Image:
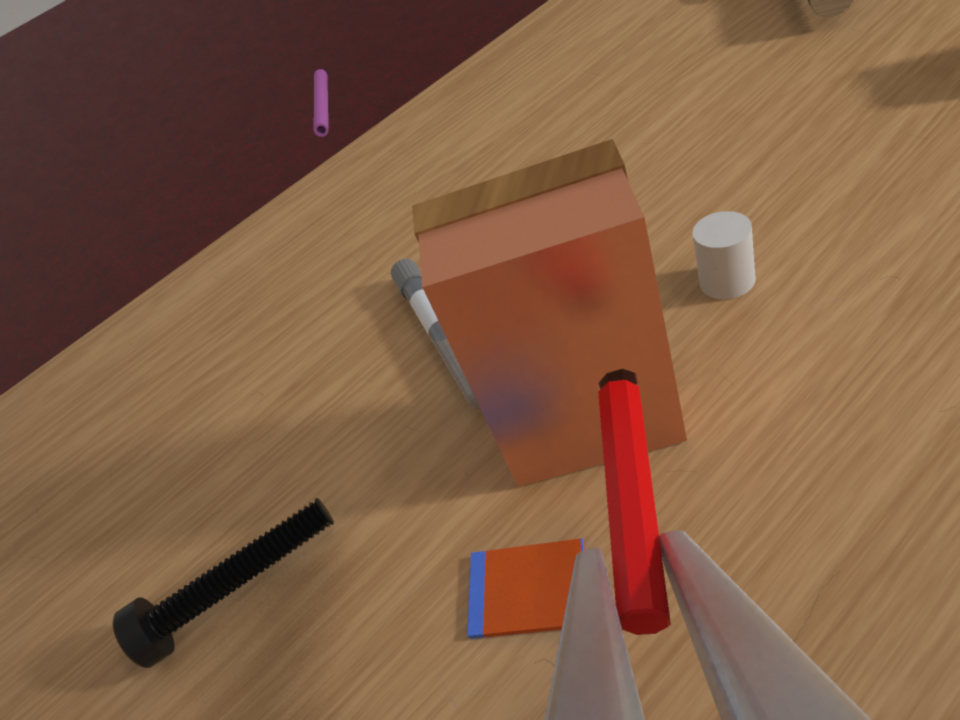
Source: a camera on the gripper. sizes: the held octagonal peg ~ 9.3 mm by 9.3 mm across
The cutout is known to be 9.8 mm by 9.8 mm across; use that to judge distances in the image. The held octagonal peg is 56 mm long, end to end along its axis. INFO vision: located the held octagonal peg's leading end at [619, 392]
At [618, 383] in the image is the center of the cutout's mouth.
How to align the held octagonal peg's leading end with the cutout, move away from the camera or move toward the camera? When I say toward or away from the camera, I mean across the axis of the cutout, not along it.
Away

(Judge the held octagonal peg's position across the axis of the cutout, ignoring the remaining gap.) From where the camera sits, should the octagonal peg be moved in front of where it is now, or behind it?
behind

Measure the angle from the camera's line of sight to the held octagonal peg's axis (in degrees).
48°

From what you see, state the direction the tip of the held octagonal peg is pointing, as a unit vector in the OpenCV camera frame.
[0.05, -0.71, 0.71]

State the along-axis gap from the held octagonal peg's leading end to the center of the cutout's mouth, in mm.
17 mm

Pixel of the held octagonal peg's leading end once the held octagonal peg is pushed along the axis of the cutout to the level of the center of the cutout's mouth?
[602, 342]

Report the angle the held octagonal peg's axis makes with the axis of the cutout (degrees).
9°
